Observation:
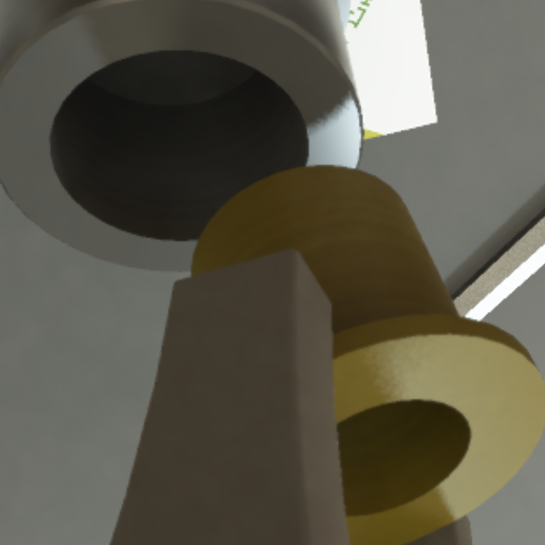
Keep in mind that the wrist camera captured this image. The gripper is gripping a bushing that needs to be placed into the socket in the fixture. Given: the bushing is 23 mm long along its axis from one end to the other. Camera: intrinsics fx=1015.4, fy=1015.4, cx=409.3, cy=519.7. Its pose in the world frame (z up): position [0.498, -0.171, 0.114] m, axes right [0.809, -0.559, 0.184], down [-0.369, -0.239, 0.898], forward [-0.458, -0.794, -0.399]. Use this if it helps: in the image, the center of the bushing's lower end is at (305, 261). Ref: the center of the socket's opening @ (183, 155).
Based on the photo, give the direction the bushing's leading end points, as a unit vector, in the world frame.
[-0.19, -0.02, -0.98]
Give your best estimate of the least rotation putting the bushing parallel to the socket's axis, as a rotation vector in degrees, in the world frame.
[1, -11, 0]
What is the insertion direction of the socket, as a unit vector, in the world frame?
[0.00, 0.00, -1.00]
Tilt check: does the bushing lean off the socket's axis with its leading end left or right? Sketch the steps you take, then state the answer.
Leading end at (305, 261)
20 mm back along its center line: (371, 428)
If it were straight, that would be at (339, 452)
The difference has a component of 32.9 px right
At about 12.06 px/mm, that's 32.9 / 12.06 = 2.7 mm
Its back end leans asin(2.7 / 20) = 8° that way, so its leading end points left
Final answer: Left
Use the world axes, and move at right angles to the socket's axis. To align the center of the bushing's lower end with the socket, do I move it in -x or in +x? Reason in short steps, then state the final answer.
Move right ≈ -9.6 mm, along [0.80, -0.60, 0.00]
Move away from the camera ≈ -2.1 mm, along [-0.60, -0.80, 0.00]
x: -9.6 × 0.8 + -2.1 × -0.6 = -6.4 mm
Final answer: -x
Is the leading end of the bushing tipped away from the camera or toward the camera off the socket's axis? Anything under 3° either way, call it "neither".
Away
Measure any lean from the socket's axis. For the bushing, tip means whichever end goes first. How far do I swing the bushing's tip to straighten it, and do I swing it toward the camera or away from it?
8°, toward the camera
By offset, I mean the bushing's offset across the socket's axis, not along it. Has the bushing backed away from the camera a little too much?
Yes
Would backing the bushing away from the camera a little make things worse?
Yes
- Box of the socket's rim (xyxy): [49, 50, 308, 240]
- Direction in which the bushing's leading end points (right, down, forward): [-0.32, -0.81, 0.50]
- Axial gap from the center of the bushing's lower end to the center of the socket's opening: 12.2 mm
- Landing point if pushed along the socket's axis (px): (287, 161)
